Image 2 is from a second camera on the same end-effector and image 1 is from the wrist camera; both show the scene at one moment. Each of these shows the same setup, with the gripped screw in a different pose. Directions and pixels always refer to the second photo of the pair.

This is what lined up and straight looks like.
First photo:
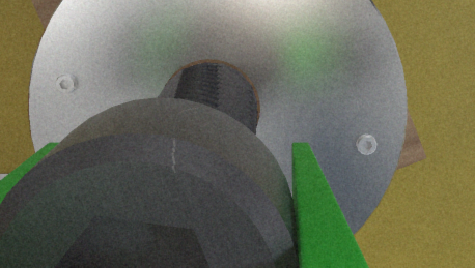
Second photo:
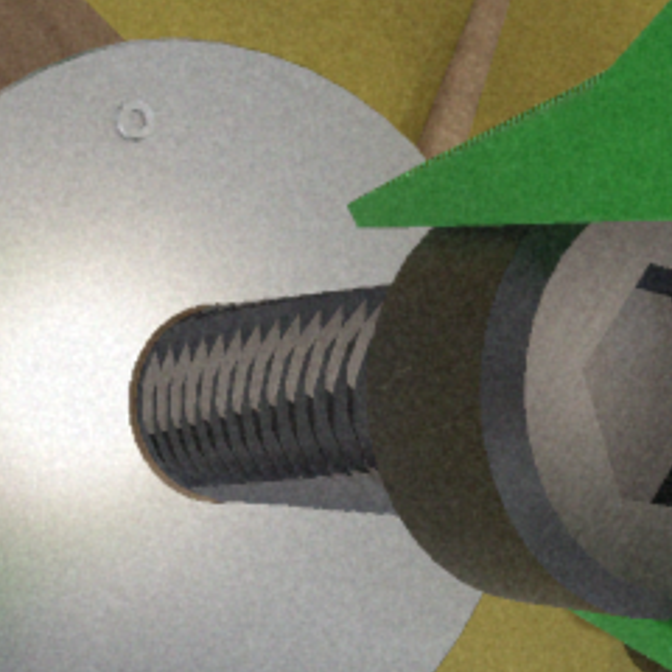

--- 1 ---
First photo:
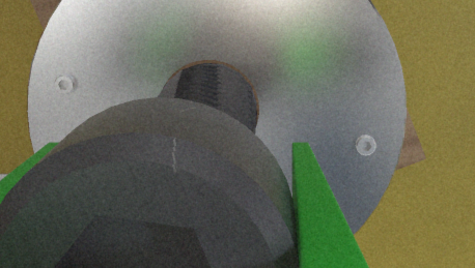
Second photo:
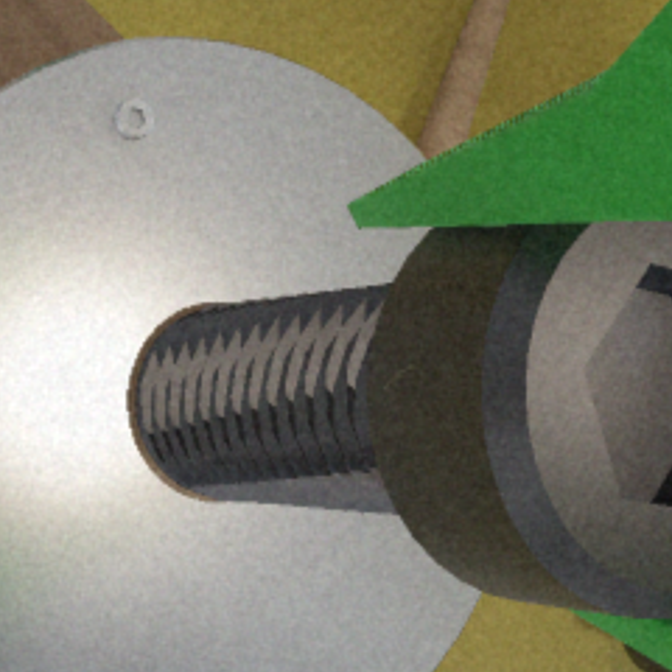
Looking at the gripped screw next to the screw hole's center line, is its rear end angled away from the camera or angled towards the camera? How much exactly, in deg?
0°
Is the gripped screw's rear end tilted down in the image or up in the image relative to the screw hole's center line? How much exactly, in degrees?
0°
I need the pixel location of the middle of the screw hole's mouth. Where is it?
(218, 402)
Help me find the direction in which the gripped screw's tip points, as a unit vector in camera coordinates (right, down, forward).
[-0.53, -0.03, 0.85]
